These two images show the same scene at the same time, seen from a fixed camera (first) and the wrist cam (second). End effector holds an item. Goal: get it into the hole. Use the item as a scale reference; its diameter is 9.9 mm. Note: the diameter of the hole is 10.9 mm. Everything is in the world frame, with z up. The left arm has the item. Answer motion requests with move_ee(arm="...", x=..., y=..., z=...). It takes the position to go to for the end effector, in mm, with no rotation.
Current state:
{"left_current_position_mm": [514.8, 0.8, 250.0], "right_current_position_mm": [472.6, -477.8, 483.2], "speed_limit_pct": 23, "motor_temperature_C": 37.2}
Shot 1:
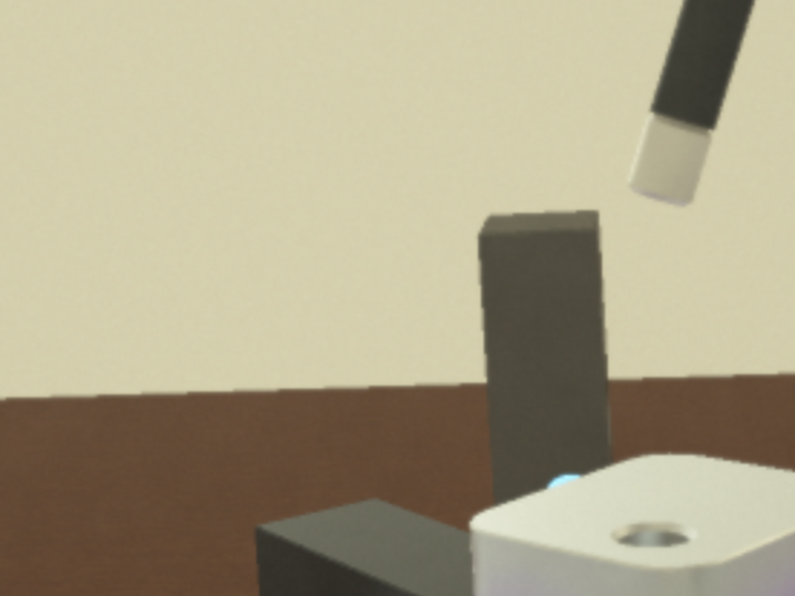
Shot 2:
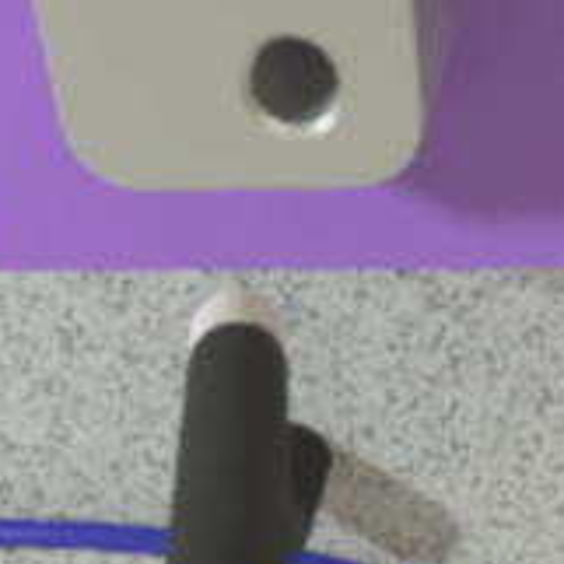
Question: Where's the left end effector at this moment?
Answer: [514.8, 0.8, 250.0]
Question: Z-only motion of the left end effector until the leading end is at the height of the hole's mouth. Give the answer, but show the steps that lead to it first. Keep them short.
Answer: Now at [514.8, 0.8, 250.0]
Move by [0.0, 0.0, -51.7]
x: 514.8 + 0.0 = 514.8
y: 0.8 + 0.0 = 0.8
z: 250.0 - 51.7 = 198.3
Final answer: move_ee(arm="left", x=514.8, y=0.8, z=198.3)
